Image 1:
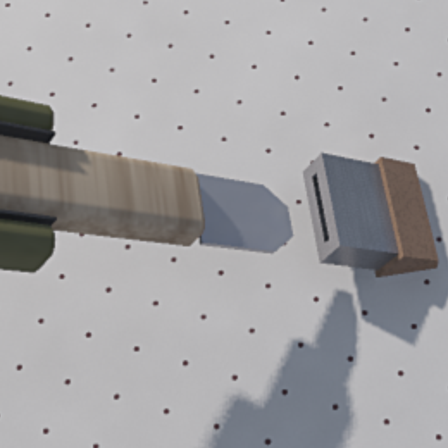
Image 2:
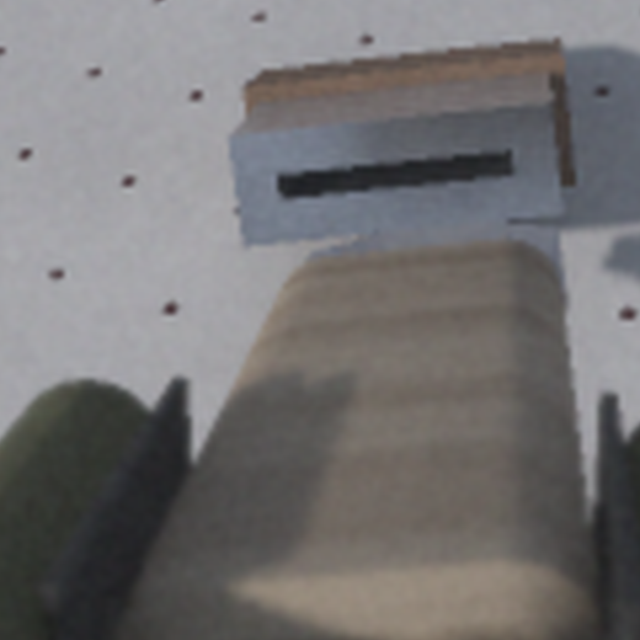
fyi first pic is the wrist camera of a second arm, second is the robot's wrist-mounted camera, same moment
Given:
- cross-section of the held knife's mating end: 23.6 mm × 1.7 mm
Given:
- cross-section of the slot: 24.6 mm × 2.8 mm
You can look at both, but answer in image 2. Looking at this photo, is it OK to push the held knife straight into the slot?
No. Move the held knife 4.9 mm to the left and 3.6 mm toward the top of the picture. Then guide it straight in.
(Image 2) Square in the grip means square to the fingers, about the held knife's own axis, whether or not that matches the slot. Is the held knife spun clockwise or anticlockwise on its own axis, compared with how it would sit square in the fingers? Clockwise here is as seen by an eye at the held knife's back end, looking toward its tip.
anticlockwise
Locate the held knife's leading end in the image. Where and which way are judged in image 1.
(290, 222)
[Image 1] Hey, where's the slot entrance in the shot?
(320, 207)
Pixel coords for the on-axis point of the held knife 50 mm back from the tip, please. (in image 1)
(138, 199)
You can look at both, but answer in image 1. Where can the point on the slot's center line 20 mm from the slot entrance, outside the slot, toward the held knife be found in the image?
(265, 198)
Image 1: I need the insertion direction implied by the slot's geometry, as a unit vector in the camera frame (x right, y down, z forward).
[0.83, 0.08, 0.55]
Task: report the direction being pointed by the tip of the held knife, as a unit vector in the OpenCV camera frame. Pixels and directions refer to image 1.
[0.82, 0.07, 0.57]
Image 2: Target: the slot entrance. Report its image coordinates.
(394, 175)
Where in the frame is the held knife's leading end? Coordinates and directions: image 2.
(437, 230)
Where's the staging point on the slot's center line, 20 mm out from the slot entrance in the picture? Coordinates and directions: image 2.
(378, 218)
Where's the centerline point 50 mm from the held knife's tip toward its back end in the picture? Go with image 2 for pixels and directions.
(411, 380)
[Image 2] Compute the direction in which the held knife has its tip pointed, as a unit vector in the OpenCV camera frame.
[0.01, -0.29, 0.96]
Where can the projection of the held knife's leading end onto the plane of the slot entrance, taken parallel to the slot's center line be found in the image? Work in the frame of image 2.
(442, 209)
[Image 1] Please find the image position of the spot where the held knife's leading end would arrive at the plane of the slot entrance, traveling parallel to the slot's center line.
(316, 225)
